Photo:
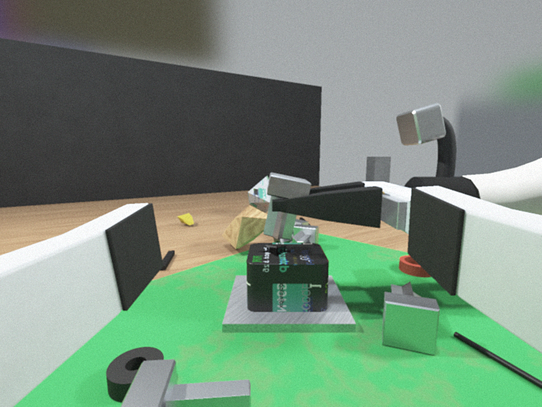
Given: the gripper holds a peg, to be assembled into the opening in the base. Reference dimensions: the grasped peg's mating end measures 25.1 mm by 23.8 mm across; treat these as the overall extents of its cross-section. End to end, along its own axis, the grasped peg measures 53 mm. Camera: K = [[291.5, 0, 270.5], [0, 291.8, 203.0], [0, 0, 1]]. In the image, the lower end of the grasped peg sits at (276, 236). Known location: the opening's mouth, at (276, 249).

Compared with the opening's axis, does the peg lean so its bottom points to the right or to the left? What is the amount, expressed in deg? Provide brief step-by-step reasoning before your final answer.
Bottom at (276, 236)
50 mm back along its center line: (288, 181)
If it were straight, that would be at (277, 179)
The difference has a component of 11.9 px to the right
At about 1.16 px/mm, that's 11.9 / 1.16 = 10.3 mm
Its top leans asin(10.3 / 50) = 12° that way, so its bottom points to the left
Final answer: 12° left
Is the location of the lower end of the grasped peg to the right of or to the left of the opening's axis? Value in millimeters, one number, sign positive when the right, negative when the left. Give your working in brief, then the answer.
Bottom at (276, 236), opening at (276, 249)
Gap along the axis ≈ 14.2 mm
Pushed straight in, it lands at (276, 251)
Its miss has a component of 0.4 px to the right
Scale that way ≈ 1.1 px/mm
Offset = 0.4 / 1.1 = 0.4 mm
Final answer: 0.4
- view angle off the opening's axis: 72°
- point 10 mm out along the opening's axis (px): (276, 239)
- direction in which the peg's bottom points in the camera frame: [-0.20, 0.97, 0.16]
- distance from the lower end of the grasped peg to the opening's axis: 4.5 mm
